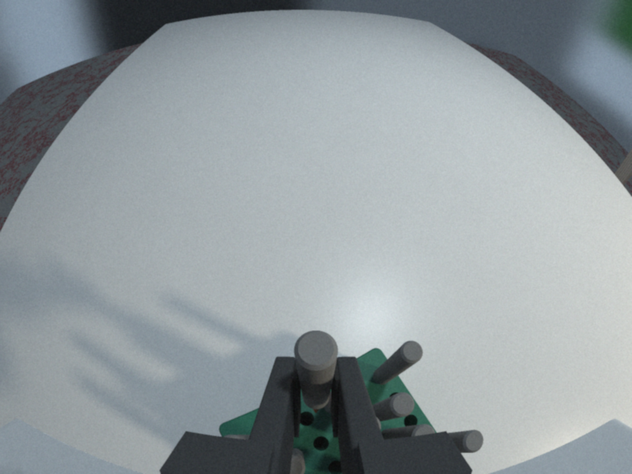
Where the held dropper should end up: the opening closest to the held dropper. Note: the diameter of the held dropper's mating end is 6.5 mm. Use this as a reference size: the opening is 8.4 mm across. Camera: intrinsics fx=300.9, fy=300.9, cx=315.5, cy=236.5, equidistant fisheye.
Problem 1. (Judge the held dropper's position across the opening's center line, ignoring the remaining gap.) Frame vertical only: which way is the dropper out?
Toward the top

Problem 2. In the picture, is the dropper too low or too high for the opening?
It's too high in the picture.

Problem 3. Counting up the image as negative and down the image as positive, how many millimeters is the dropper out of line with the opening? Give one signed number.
-3 mm

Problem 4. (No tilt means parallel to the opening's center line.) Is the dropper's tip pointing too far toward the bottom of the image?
Yes

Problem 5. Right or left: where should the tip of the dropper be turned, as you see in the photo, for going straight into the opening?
left

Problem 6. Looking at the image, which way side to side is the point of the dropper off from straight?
Right

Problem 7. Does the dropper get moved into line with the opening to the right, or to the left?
left

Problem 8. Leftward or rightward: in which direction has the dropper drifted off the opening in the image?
Rightward

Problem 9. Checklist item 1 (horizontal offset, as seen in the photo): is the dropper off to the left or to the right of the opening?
Right
